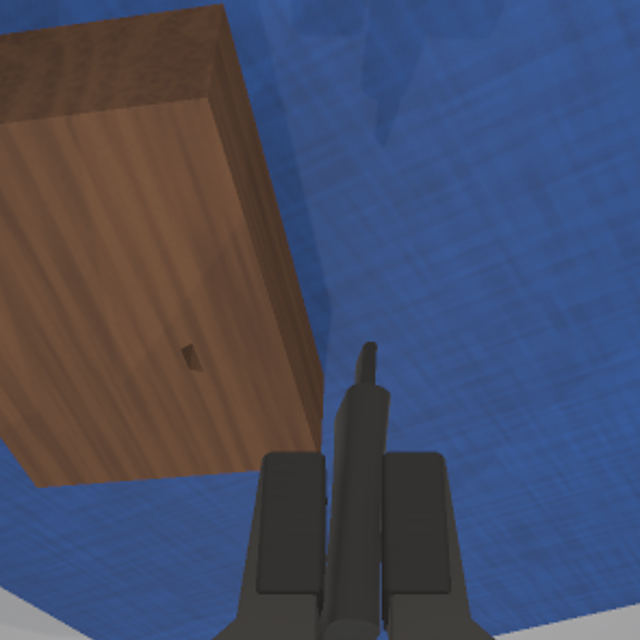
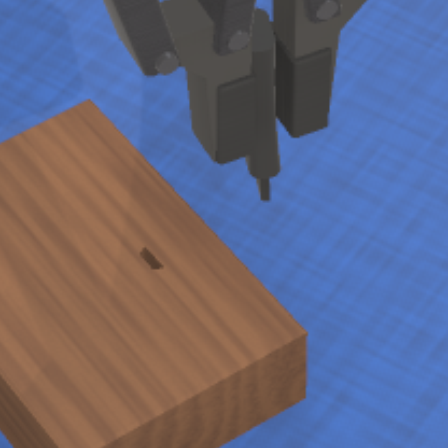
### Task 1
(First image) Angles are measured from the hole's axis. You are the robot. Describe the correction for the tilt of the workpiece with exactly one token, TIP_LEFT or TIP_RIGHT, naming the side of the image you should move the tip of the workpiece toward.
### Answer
TIP_LEFT
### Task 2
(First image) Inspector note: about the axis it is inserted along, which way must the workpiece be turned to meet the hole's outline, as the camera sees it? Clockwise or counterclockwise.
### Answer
counterclockwise
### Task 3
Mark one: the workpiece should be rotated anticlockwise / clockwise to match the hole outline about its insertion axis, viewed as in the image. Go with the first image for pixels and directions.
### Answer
anticlockwise
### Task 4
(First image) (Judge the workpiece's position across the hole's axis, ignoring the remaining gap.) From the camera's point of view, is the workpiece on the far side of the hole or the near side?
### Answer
The near side
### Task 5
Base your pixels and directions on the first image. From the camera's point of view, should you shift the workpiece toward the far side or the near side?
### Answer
The far side
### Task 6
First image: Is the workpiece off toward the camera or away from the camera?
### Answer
toward the camera
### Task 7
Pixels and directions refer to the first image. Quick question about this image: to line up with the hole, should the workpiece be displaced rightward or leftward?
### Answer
It should be displaced leftward.
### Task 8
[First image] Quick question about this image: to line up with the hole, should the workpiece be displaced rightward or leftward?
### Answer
It should be displaced leftward.
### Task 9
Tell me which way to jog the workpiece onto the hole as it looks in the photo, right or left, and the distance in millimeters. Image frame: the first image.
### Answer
Left, 27.9 millimeters
